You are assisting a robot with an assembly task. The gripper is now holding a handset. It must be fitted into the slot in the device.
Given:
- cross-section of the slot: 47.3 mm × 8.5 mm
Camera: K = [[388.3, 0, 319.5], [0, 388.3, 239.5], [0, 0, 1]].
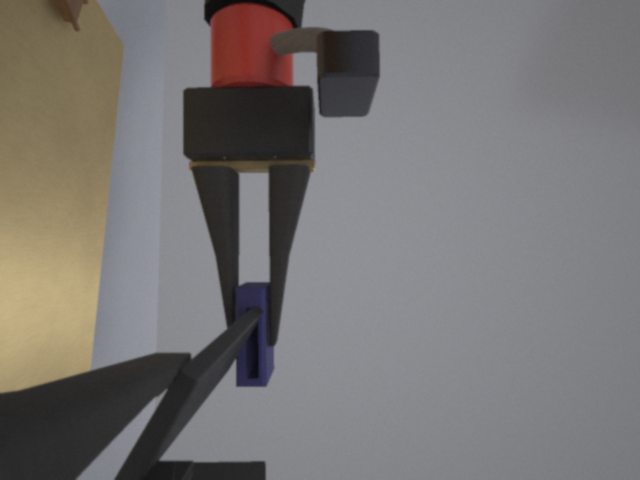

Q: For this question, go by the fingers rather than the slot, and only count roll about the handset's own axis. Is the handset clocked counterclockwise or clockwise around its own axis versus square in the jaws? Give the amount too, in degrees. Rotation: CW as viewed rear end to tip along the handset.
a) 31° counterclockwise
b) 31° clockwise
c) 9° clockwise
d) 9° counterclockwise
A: b

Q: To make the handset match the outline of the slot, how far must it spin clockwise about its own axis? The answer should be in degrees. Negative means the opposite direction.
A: -31

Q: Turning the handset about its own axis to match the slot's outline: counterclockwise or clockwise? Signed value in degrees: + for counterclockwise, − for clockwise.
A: +31

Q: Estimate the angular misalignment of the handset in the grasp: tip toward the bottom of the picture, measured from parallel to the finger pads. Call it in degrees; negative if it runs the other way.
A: 0

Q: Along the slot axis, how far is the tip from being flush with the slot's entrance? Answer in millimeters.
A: 0.2 mm

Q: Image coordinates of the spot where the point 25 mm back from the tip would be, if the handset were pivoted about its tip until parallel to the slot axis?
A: (232, 347)

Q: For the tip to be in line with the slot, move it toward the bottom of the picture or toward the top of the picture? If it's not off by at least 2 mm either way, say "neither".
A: Down

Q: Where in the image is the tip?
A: (241, 337)

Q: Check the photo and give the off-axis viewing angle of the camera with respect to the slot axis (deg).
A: 18°

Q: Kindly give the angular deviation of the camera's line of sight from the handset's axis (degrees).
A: 18°

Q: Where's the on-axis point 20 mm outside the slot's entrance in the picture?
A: (246, 351)

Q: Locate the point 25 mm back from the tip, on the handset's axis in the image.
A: (232, 347)

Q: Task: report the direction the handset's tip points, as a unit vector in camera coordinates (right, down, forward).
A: [0.02, 0.01, 1.00]

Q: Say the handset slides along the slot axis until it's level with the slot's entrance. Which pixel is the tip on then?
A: (241, 337)
